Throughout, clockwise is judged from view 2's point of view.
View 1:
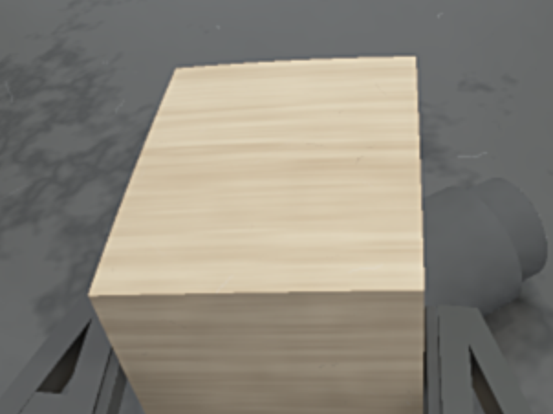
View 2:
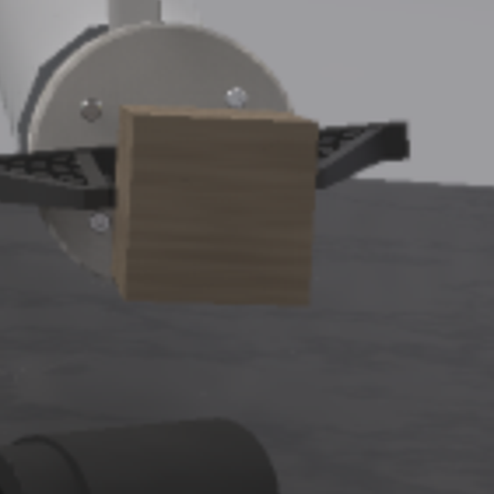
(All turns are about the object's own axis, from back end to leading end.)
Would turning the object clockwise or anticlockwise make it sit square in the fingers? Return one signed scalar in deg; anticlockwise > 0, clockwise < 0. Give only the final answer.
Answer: +7

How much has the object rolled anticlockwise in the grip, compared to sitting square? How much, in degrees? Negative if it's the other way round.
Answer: -7
